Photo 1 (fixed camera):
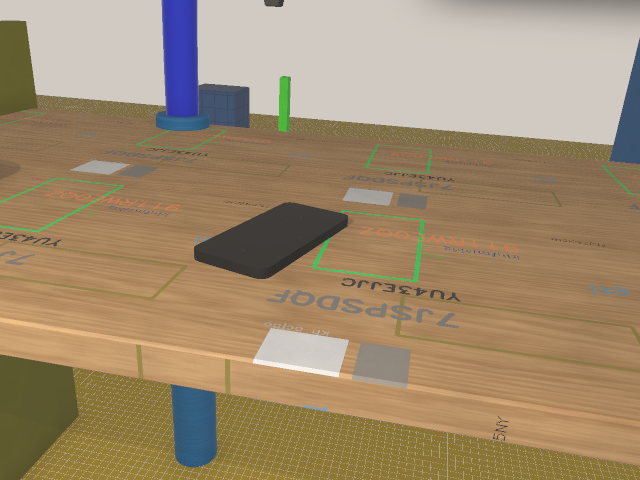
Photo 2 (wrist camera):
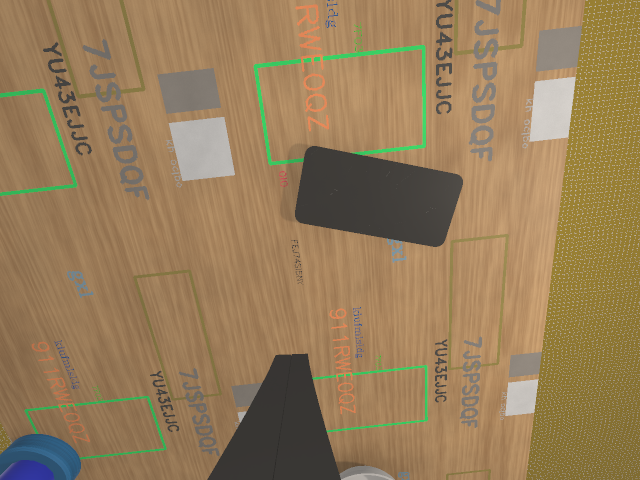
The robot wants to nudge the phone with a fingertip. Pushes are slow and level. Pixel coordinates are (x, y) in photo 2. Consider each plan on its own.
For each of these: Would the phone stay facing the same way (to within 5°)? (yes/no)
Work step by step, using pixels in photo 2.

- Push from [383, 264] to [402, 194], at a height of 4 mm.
Center of mass: [377, 198]
Looking along the push, its line passes 24 mm right of the center of mass.
Pushing on the right turns it counterclockwise.
Answer: no

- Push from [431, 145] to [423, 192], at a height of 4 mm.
Center of mass: [377, 198]
Looking along the push, its line passes 45 mm left of the center of mass.
Pushing on the left turns it clockwise.
Answer: no
